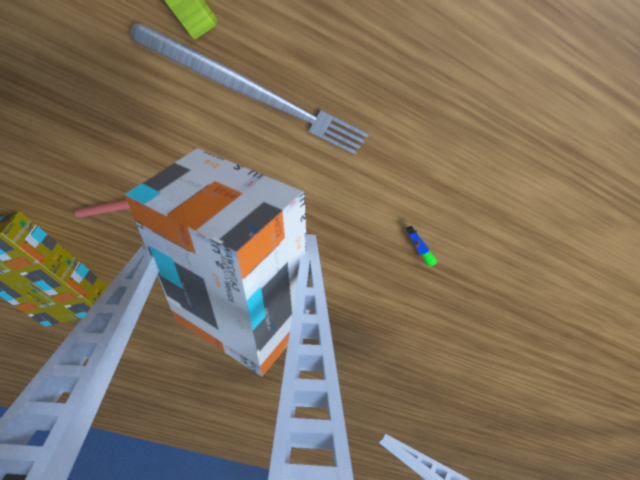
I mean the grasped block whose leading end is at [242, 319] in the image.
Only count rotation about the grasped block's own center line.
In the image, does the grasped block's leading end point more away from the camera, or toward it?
Away
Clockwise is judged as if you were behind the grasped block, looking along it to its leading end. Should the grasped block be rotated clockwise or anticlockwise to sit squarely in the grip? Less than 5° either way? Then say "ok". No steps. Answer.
Anticlockwise
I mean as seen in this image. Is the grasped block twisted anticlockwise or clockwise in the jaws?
Clockwise
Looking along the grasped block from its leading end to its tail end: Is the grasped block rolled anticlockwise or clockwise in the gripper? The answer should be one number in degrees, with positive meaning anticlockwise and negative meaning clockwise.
+30
